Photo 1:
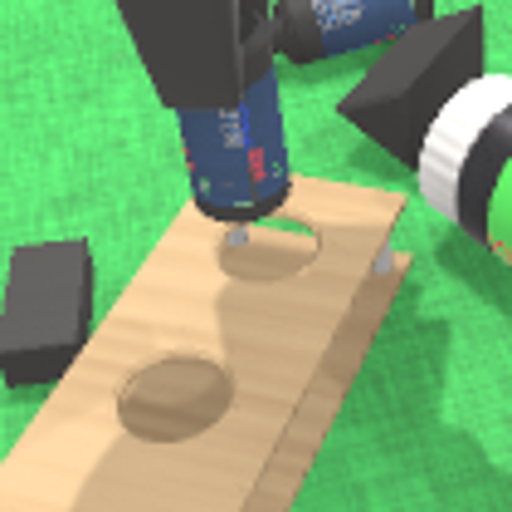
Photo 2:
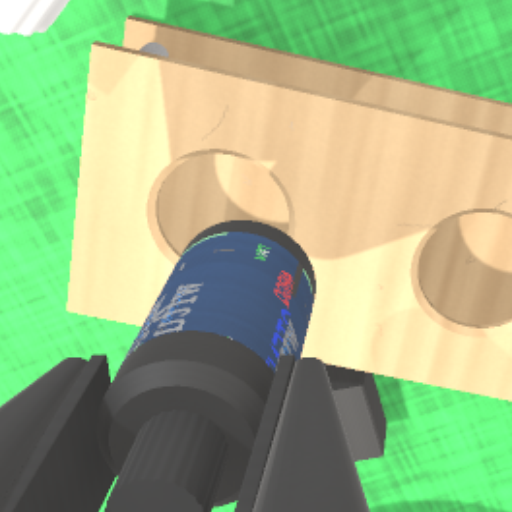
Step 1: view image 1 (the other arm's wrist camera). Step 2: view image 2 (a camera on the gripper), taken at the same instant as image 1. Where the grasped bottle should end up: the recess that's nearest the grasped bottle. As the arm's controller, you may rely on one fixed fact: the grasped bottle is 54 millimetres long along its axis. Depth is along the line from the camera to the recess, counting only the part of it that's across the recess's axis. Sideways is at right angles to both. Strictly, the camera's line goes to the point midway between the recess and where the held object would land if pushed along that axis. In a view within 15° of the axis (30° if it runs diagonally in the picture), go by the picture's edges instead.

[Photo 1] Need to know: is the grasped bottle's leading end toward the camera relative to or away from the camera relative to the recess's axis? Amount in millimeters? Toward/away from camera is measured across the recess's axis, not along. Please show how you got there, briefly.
Photo 1: leading end at (243, 197), recess at (266, 243)
Photo 2: leading end at (249, 277), recess at (221, 218)
Let g be the gap along the axis, d the offset away from photo 1's camera, and s the offset to the right in photo 1
s ≈ -3.1 mm
In photo 1 it looks 10.2 mm out along the axis: 0.75 g + 0.66 d = 10.2
In photo 2 it looks 7.5 mm across the axis (right is positive): -0.68 d - 0.73 s = 7.5
Solving: g = 20.4 mm, d = -7.7 mm
Answer: Toward, 7.7 mm
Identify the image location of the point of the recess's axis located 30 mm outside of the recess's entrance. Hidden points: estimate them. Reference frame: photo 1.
(248, 135)
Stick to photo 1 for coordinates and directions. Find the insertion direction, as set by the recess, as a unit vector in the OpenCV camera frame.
[0.04, 0.82, 0.57]
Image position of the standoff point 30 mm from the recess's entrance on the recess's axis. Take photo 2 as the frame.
(177, 303)
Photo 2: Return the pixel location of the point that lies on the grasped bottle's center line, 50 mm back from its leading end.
(166, 491)
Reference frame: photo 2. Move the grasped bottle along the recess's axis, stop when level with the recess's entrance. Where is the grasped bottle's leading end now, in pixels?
(271, 222)
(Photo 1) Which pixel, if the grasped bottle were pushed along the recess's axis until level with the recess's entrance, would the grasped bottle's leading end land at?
(255, 269)
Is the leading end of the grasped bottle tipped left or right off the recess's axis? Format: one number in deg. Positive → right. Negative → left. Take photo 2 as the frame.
0
